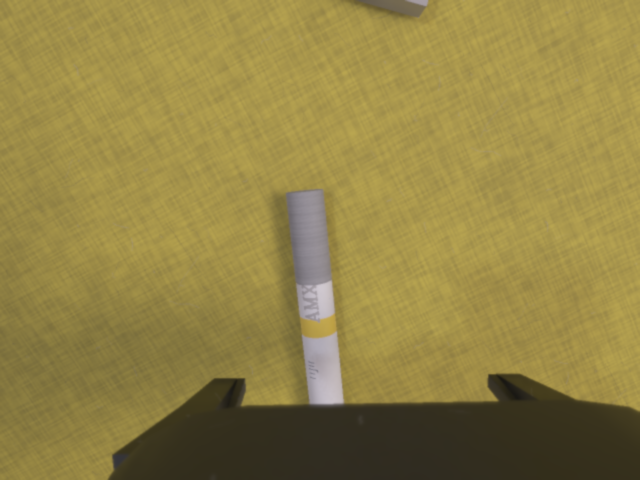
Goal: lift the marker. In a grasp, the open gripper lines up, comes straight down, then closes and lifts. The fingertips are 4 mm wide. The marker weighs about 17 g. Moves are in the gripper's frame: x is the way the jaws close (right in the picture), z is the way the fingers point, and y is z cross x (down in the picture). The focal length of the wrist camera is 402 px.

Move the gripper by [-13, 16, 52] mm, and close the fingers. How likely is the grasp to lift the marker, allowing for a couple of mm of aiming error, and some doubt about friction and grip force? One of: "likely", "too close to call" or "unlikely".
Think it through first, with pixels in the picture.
Open fingertips: [237, 355] and [402, 353]
Their height above the table: 23 mm
Way in: clear.
Between the pads: nothing. They close 7 mm short of it.
Answer: unlikely
